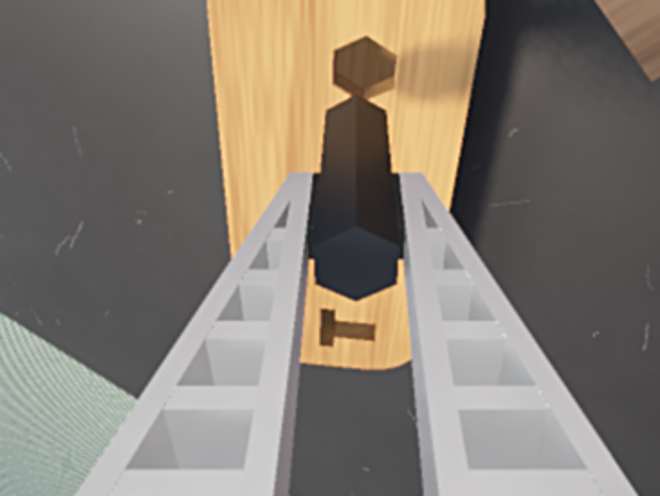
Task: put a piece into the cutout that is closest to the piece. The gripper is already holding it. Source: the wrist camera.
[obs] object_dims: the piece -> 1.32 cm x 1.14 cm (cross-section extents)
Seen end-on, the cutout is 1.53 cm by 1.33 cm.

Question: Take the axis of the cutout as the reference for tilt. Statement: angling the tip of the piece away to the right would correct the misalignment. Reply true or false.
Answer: true
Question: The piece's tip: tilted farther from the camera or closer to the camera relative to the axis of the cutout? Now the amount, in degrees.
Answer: Farther, 4°
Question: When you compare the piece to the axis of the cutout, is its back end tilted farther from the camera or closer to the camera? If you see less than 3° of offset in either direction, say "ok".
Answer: Closer
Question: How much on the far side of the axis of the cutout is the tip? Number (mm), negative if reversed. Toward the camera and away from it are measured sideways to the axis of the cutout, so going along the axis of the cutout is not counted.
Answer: +2
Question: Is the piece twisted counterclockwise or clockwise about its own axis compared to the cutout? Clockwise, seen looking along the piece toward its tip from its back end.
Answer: Counterclockwise
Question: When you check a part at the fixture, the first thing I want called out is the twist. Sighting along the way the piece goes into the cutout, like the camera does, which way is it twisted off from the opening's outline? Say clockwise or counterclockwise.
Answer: counterclockwise
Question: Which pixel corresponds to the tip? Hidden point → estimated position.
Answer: (356, 126)
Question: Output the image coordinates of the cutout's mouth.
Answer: (364, 70)
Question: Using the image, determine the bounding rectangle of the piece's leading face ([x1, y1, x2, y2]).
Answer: [325, 95, 386, 154]
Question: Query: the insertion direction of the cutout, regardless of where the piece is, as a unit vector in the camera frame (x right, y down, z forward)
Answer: [0.08, -0.61, 0.79]
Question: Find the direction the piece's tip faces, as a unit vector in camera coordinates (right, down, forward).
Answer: [0.00, -0.57, 0.82]
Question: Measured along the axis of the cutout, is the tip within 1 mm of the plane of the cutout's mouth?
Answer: No
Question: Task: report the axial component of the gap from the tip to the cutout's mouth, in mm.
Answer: 20 mm
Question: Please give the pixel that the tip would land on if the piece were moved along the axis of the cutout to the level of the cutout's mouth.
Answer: (363, 78)
